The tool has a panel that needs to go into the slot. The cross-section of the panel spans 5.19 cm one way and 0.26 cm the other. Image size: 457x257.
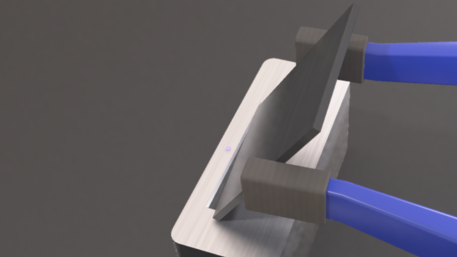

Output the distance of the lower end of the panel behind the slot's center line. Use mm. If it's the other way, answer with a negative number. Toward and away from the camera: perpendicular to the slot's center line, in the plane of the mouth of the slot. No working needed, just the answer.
-5.8
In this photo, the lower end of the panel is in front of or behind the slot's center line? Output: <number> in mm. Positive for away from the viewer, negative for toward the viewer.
-5.8
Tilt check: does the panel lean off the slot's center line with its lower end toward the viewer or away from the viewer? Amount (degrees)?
17 degrees away
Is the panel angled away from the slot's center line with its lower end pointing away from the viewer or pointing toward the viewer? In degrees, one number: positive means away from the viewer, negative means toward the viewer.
17
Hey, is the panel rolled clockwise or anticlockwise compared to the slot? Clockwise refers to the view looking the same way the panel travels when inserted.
Anticlockwise
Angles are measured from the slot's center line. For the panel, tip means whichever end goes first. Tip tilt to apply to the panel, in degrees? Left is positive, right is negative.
-27°
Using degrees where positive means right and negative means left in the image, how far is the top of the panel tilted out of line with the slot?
27°
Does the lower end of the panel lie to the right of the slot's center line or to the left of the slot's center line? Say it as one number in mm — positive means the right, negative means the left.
-1.6
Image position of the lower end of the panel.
(239,160)
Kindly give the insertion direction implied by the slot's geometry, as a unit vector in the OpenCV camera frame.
[0.02, 0.70, 0.71]
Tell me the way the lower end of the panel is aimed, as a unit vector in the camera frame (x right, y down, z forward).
[-0.48, 0.47, 0.74]
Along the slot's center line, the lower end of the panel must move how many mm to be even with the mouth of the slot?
2.2 mm
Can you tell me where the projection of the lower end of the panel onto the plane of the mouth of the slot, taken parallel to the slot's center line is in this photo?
(239,164)
